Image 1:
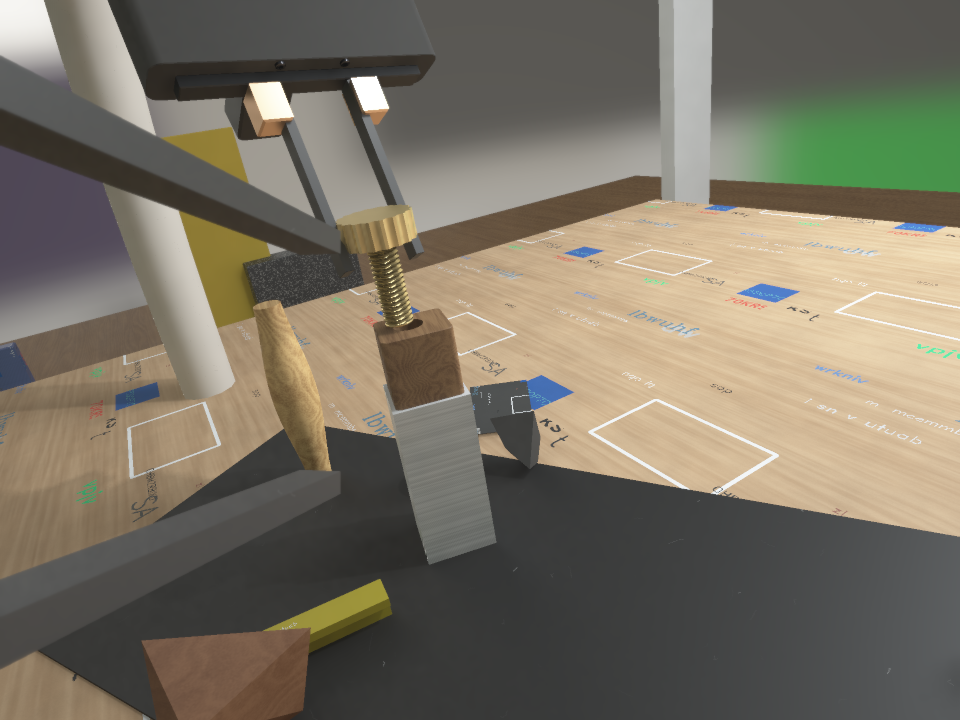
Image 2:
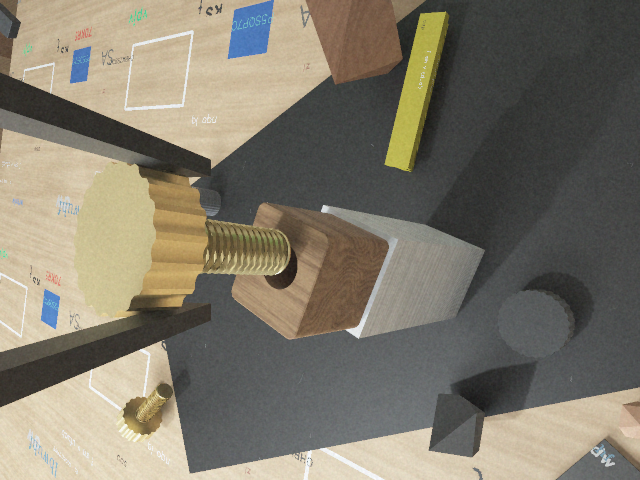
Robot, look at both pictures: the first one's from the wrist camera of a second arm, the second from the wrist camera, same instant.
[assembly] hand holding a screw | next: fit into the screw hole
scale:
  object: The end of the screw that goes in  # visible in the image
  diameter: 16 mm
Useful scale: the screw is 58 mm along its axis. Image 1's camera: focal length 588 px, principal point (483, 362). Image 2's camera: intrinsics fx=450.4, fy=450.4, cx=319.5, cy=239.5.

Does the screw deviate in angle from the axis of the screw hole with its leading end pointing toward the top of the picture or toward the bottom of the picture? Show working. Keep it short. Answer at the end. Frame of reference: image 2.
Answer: Leading end at (274, 252)
50 mm back along its center line: (140, 240)
If it were straight, that would be at (139, 245)
The difference has a component of 5.4 px toward the top of the picture
At about 3.93 px/mm, that's 5.4 / 3.93 = 1.4 mm
Its tail end leans asin(1.4 / 50) = 2° that way, so its leading end points toward the bottom of the picture
Answer: down
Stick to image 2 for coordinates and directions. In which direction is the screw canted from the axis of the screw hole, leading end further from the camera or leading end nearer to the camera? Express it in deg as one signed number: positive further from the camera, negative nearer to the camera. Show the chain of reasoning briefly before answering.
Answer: If it were straight, the screw would be seen about 43° from end-on
It's seen about 43° from end-on
Its tail end leans 43 - 43 = 0°
Answer: 0
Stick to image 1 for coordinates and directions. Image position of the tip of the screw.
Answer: (399, 322)
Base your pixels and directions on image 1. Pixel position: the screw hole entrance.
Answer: (408, 324)
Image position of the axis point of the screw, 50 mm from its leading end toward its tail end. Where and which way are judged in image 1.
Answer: (376, 229)
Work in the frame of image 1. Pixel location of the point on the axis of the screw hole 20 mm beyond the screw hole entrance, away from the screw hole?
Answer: (400, 289)
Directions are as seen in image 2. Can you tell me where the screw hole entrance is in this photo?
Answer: (279, 265)
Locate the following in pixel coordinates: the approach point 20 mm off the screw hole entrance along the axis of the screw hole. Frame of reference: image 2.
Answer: (236, 264)
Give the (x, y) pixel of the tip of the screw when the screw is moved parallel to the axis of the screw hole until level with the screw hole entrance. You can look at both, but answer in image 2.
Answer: (280, 252)
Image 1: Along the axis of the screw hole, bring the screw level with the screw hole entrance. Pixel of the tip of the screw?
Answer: (400, 327)
